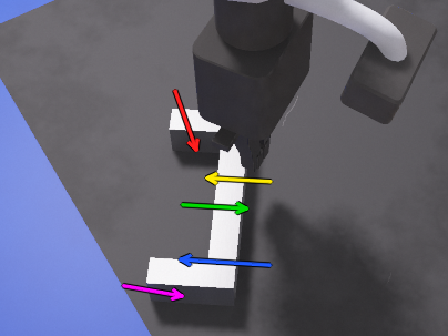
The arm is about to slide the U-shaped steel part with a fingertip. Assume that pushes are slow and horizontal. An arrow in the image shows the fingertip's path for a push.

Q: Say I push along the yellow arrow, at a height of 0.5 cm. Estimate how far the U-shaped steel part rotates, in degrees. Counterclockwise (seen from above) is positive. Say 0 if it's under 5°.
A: 24
